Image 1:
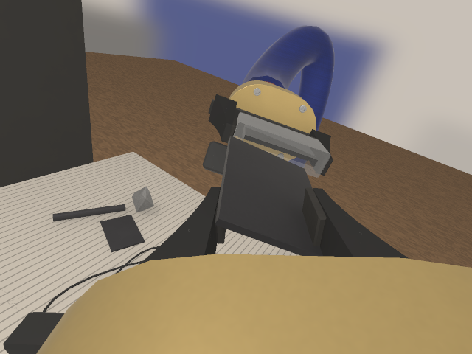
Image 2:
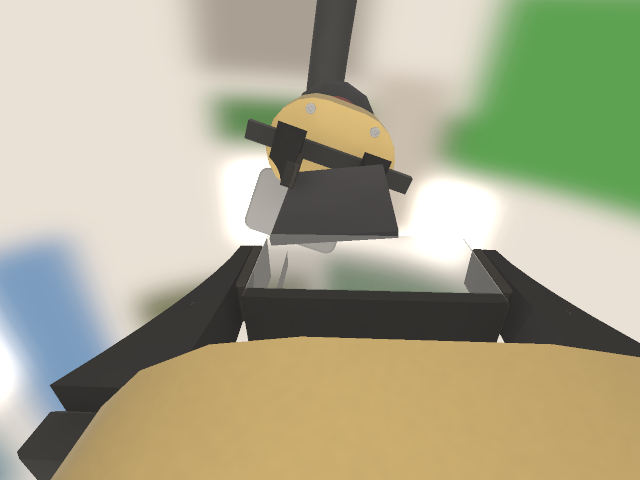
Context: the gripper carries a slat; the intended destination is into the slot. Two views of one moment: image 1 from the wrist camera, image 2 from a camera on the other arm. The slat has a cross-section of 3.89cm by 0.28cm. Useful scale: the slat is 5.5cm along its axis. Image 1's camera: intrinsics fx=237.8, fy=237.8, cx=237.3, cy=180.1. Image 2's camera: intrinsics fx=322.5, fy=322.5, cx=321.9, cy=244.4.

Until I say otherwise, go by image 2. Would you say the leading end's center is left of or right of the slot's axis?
left
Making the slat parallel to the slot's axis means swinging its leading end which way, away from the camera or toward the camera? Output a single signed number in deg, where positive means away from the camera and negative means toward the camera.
-5
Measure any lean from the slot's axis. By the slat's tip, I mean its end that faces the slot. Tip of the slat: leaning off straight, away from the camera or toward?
Away
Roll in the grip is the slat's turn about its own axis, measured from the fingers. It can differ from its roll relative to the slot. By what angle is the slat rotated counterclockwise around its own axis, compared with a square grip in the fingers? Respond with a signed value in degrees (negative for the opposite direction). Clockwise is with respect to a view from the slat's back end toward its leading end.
-25
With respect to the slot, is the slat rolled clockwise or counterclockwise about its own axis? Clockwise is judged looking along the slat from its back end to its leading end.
clockwise
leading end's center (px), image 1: (267, 155)
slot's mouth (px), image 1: (280, 151)
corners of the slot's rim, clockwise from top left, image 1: (245, 134), (318, 160), (314, 167), (242, 142)
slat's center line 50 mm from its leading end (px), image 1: (280, 233)
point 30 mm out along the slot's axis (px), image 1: (290, 178)
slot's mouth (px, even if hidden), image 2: (363, 259)
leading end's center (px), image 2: (332, 238)
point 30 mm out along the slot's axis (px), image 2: (357, 214)
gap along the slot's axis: 12 mm
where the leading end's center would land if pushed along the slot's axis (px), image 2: (331, 259)
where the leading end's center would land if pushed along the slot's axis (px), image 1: (265, 146)
